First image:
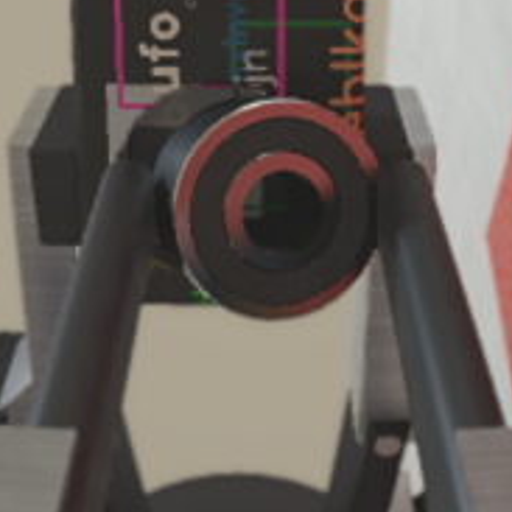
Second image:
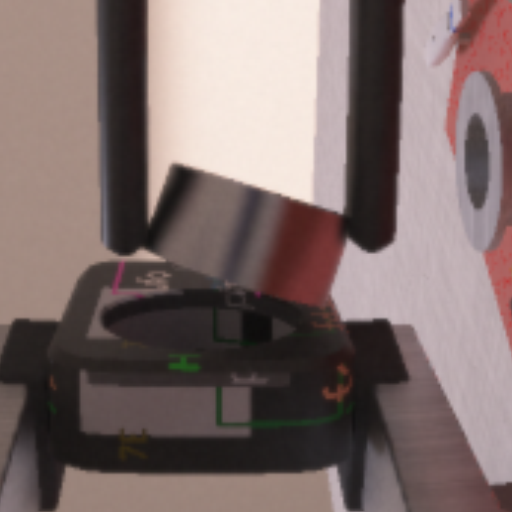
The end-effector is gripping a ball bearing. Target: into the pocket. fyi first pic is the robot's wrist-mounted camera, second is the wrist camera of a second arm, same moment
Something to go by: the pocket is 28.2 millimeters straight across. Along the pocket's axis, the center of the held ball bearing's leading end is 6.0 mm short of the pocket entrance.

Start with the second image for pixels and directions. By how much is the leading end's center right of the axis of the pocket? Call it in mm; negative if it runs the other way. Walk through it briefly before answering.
Leading end at [233, 277], pocket at [200, 316]
Gap along the axis ≈ 6.0 mm
Pushed straight in, it lands at [233, 316]
Its miss has a component of 32.8 px right
Scale that way ≈ 7.04 px/mm
Offset = 32.8 / 7.04 = 4.7 mm
So: 4.7

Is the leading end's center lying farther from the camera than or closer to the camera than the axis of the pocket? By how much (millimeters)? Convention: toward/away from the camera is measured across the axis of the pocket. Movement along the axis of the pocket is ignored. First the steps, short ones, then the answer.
The second image: leading end at [233, 277], pocket at [200, 316]
The first image: leading end at [250, 198], pocket at [217, 182]
Let g be the gap along the axis, d the offset away from the second image's camera, and s the offset to the right in the second image
s ≈ 4.6 mm
In the second image it looks 5.6 mm out along the axis: 0.95 g + 0.31 d = 5.6
In the first image it looks 1.4 mm out along the axis: 0.32 g - 0.94 d - 0.14 s = 1.4
Solving: g = 5.9 mm, d = -0.2 mm
So: closer, 0.2 mm

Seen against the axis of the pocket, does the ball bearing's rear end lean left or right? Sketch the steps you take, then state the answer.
Leading end at [233, 277]
10 mm back along its center line: [255, 212]
If it were straight, that would be at [233, 210]
The difference has a component of 22.3 px right
At about 7.08 px/mm, that's 22.3 / 7.08 = 3.1 mm
Its rear end leans asin(3.1 / 10) = 18° that way, so its leading end points left
So: right

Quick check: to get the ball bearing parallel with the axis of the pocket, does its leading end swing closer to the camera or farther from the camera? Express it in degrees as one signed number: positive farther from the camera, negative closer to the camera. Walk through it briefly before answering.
If it were straight, the ball bearing would be seen about 74° from end-on
It's seen about 87° from end-on
Its rear end leans 87 - 74 = 13° farther from the camera, so its leading end points closer to the camera
So: 13

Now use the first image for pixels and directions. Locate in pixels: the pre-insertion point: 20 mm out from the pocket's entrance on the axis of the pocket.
[209, 235]

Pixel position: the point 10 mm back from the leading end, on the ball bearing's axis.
[274, 208]

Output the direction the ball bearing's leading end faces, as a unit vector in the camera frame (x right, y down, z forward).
[-0.32, 0.03, 0.95]

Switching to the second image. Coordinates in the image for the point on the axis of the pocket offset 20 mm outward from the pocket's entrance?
[200, 182]

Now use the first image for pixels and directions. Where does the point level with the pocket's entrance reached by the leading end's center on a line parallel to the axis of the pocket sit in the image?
[250, 184]
